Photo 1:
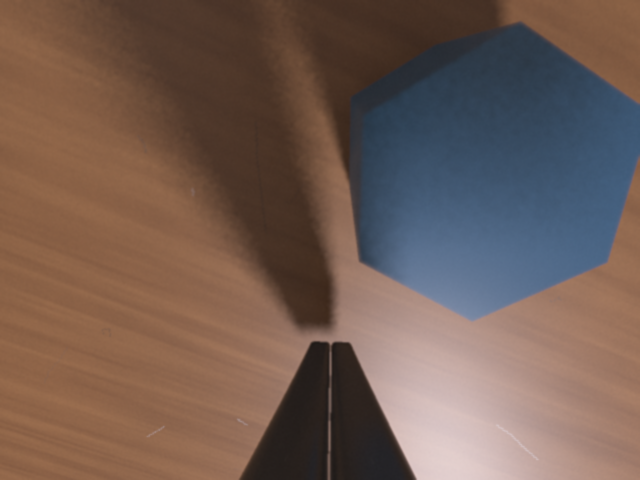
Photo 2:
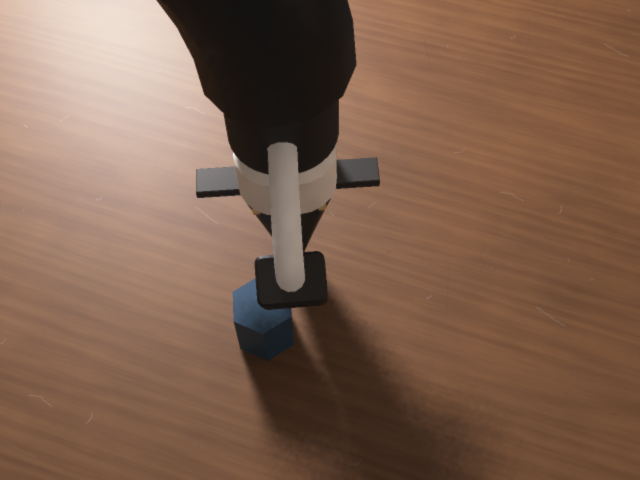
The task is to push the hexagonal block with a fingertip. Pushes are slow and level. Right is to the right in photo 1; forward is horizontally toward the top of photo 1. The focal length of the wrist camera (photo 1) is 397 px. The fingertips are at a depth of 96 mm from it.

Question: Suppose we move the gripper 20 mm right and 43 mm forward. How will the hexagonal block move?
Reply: It slides, and turns counterclockwise by about 30° (seen from above).

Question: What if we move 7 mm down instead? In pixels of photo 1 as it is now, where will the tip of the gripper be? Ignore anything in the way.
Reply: [330, 344]
